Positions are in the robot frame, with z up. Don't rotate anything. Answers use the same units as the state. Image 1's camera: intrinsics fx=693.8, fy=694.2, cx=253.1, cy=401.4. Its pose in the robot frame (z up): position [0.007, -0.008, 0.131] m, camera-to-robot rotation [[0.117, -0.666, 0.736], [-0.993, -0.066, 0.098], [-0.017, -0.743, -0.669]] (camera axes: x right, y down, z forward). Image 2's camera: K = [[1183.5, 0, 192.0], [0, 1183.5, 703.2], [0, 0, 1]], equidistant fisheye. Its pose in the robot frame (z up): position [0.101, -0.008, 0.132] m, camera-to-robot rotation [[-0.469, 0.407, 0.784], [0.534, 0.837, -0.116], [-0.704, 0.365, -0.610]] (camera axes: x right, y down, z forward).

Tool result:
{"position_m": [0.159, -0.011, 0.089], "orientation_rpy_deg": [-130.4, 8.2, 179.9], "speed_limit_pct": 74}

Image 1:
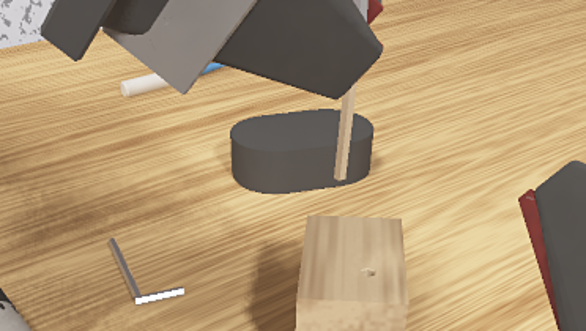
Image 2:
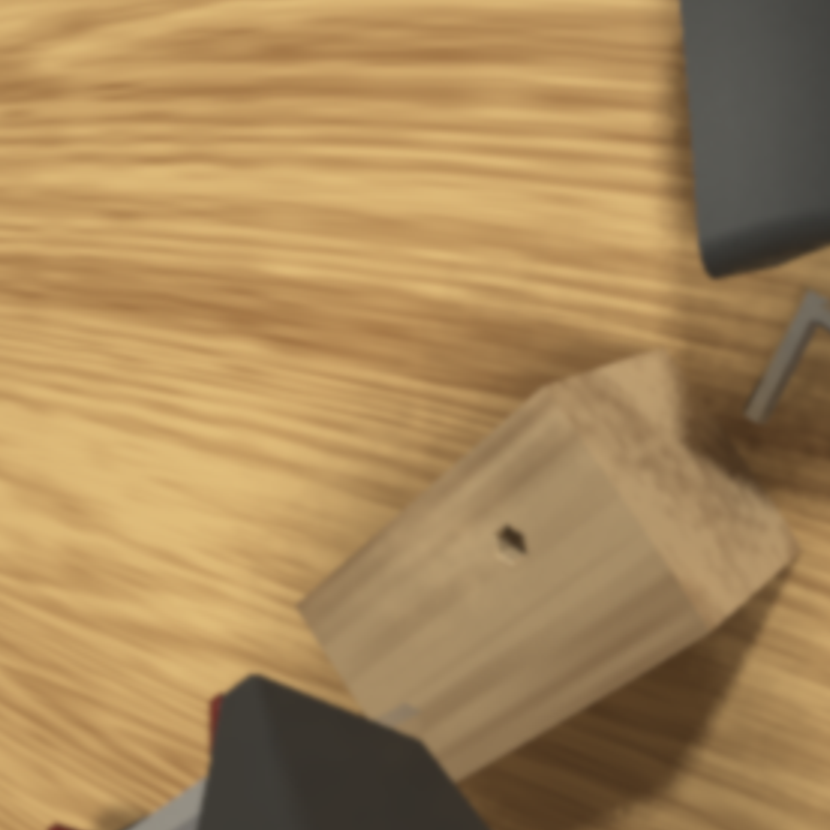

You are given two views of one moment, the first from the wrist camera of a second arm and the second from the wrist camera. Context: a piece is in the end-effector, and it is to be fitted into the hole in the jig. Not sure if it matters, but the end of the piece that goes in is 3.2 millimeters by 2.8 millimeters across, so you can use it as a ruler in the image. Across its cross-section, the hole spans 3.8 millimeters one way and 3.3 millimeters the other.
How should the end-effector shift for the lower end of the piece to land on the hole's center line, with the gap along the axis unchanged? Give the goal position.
[0.158, -0.020, 0.089]

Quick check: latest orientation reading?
[-130.4, 8.2, 179.9]
